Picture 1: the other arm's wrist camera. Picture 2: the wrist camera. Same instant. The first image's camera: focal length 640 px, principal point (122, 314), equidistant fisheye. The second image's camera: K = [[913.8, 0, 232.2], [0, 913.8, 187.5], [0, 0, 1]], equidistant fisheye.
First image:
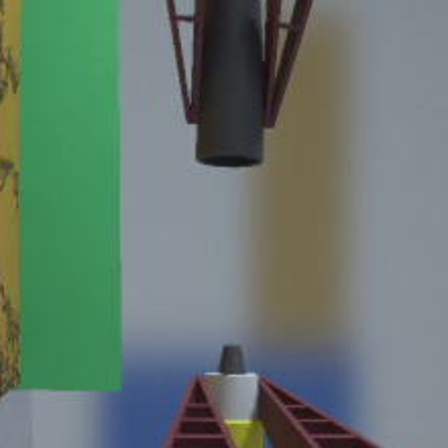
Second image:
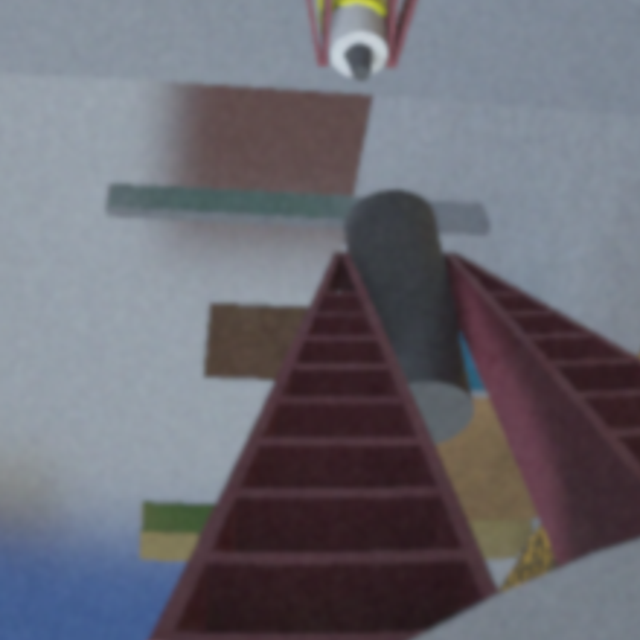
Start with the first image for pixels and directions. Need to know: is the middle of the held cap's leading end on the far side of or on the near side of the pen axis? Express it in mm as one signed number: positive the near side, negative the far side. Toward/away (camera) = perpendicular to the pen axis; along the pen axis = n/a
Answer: 1.1
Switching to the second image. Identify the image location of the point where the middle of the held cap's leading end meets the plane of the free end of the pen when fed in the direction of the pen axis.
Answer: (368, 71)
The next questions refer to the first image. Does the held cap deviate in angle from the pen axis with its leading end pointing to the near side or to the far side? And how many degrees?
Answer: 5° to the far side
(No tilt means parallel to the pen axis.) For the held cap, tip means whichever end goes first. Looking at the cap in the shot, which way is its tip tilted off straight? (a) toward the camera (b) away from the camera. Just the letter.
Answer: b
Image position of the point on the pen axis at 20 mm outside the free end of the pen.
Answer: (233, 272)
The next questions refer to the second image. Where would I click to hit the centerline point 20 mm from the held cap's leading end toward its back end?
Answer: (400, 294)
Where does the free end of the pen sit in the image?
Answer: (361, 73)
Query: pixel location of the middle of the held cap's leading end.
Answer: (389, 223)
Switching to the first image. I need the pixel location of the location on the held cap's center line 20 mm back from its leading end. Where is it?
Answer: (230, 93)
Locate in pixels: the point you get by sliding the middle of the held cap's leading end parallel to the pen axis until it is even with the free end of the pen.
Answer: (227, 345)
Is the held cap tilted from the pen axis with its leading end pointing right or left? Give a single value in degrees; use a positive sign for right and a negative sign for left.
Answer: -1
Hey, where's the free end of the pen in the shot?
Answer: (232, 345)
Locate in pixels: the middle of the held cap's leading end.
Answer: (229, 161)
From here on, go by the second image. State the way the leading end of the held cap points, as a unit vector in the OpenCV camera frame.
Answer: [0.02, -0.64, 0.77]
